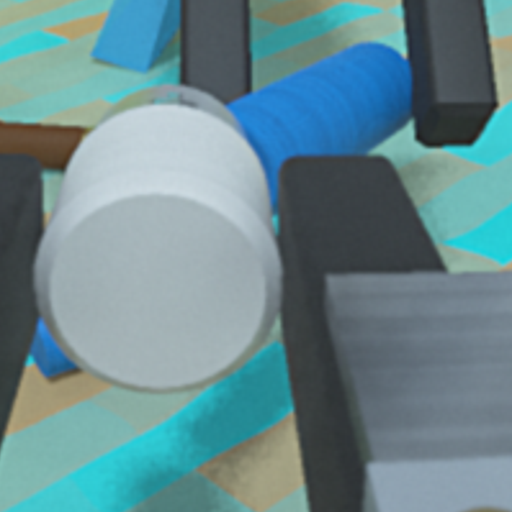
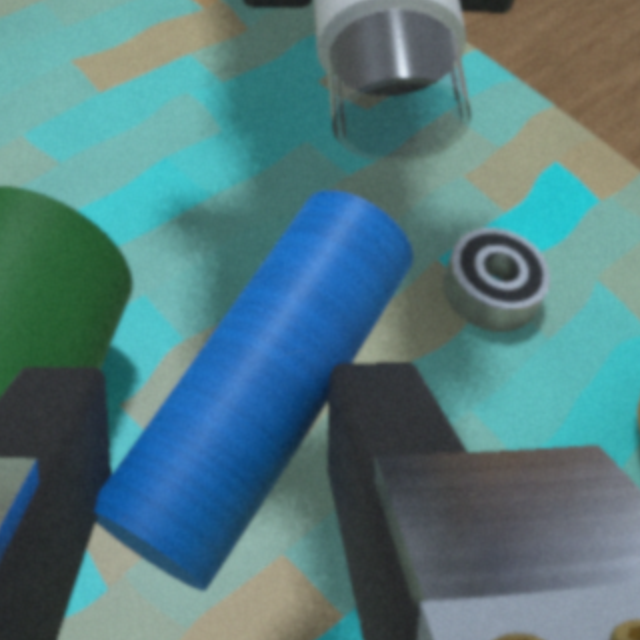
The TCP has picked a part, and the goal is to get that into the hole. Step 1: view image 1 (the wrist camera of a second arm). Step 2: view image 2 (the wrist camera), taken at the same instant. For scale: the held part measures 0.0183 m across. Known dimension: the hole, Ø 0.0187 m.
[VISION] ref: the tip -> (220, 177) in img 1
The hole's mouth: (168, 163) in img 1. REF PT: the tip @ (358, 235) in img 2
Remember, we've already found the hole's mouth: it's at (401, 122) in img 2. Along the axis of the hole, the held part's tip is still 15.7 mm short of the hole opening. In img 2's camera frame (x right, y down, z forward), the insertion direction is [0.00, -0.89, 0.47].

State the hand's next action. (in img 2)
Tilt the part's tail end 31° to the right and 8° further from the camera, pivoting on its tip. Move the part 8 mm to the right and 6 mm nearer to the camera. Then guide it straight in.

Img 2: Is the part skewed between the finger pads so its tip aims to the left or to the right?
right

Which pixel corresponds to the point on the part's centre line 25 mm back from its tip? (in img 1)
(299, 132)

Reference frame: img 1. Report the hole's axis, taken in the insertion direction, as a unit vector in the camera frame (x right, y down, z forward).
[0.02, 0.20, -0.98]

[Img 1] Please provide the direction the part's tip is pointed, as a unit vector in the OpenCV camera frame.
[-0.51, 0.19, -0.84]

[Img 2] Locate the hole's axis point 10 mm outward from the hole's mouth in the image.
(408, 176)

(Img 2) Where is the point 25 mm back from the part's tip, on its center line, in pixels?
(270, 367)

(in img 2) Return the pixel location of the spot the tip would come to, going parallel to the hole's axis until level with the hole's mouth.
(351, 149)

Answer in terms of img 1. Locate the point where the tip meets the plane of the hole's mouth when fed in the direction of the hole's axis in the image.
(222, 215)

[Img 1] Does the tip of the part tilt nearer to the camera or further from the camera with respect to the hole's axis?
further

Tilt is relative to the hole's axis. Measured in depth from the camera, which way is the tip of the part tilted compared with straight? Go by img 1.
Away from the camera
